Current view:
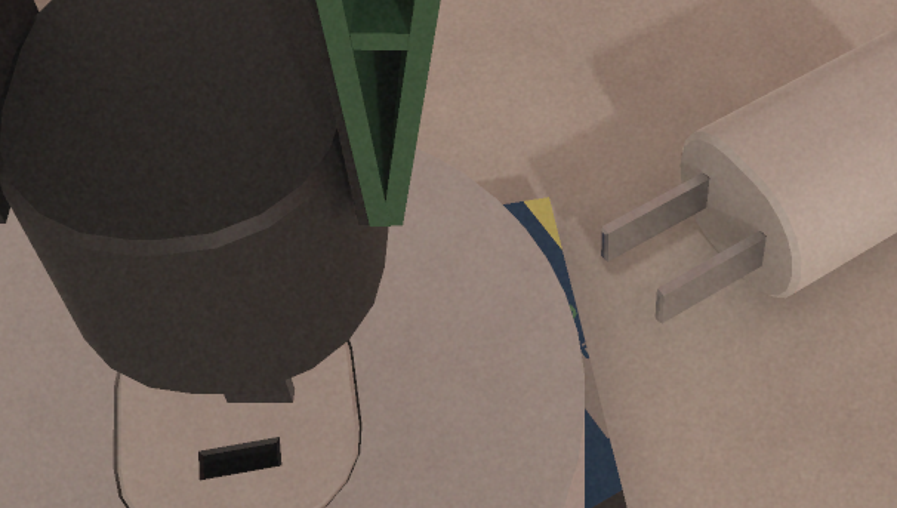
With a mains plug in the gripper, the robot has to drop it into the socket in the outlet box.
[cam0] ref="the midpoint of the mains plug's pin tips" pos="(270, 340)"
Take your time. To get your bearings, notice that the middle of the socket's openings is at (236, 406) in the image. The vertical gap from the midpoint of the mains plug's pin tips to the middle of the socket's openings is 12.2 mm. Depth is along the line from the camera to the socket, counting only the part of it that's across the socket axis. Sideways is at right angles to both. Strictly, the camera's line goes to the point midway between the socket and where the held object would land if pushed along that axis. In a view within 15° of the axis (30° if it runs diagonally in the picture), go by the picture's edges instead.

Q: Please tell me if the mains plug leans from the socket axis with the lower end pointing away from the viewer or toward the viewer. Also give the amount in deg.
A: Away, 4 degrees

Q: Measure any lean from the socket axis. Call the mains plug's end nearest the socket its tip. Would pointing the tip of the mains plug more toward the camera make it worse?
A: No

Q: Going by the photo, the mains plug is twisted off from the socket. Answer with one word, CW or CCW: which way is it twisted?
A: CW

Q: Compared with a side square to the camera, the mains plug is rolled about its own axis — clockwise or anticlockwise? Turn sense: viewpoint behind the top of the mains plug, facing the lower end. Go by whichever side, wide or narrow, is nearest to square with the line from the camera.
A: Clockwise

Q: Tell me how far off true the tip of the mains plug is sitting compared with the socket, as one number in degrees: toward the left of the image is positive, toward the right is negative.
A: -2°

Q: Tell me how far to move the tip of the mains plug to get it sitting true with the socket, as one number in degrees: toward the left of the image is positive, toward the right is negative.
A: 2°

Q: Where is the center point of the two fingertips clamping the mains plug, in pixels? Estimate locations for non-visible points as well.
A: (201, 134)

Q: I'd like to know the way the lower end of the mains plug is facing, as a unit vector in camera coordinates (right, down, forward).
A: [-0.01, 0.59, 0.81]

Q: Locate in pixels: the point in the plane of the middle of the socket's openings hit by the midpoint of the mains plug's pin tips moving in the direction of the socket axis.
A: (289, 406)
